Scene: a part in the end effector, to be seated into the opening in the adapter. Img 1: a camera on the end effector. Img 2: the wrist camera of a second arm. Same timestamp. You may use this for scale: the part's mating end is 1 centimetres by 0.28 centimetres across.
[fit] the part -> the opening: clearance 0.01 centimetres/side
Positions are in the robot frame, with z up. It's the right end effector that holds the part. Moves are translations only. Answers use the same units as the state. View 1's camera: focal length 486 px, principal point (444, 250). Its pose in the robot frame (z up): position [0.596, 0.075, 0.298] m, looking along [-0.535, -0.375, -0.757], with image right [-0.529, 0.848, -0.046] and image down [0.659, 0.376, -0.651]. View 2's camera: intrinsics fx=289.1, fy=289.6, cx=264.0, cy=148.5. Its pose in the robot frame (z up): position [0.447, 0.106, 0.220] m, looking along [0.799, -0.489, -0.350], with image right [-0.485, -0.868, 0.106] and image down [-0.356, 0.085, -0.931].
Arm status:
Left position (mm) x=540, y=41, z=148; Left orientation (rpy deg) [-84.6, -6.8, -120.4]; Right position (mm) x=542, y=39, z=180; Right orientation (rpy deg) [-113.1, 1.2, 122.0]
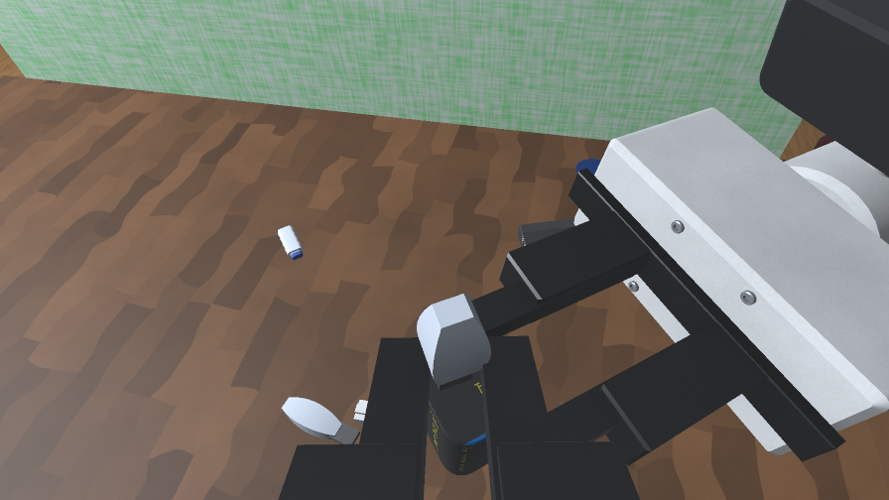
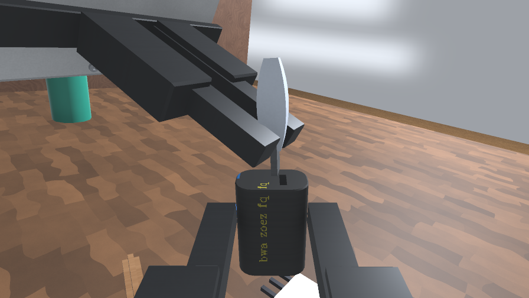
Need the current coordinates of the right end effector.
x=542, y=39, z=180
